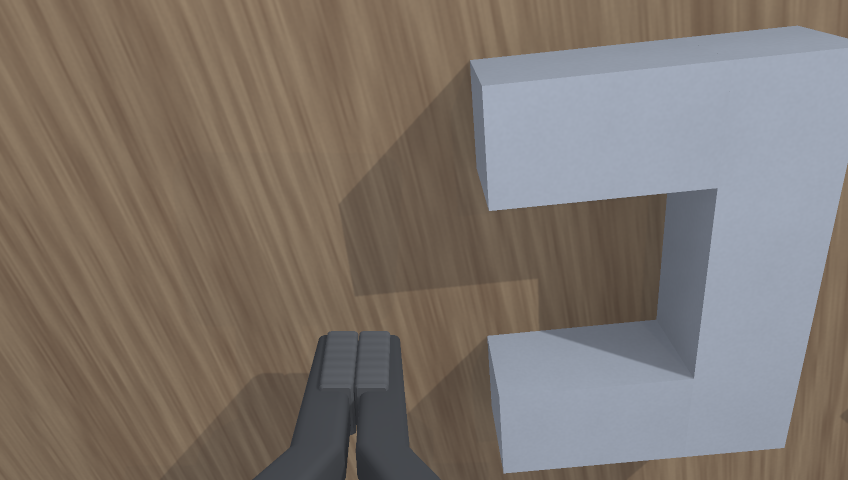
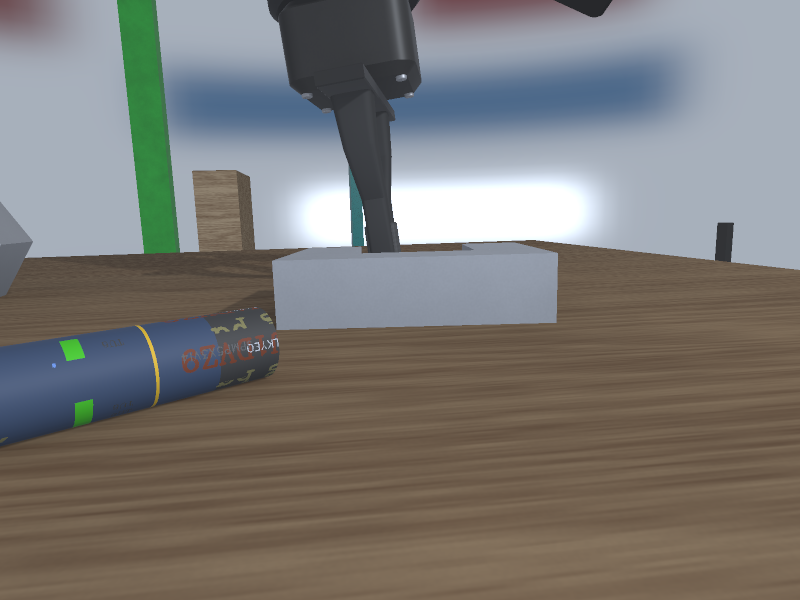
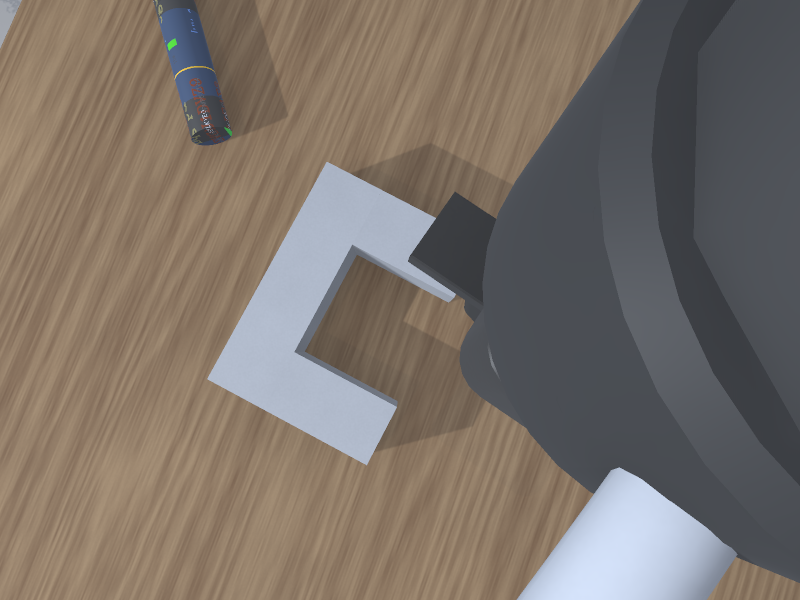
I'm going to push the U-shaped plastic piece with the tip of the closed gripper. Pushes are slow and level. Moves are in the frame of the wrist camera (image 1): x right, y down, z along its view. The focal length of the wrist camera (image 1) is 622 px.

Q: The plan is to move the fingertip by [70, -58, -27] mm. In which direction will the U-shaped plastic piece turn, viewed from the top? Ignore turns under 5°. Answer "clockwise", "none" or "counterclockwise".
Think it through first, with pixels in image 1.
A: The push goes from [360, 354] to [739, 55].
In image 1, it goes mostly right.
The center of mass is at [663, 265]. Projected to the push's height, it's at [670, 275].
The push's line passes above the center of mass.
Pushing right, above the center of mass, turns it clockwise.
Answer: clockwise

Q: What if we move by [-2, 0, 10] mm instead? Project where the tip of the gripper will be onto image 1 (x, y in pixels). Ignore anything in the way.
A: [356, 346]

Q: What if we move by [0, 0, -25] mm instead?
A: [345, 380]
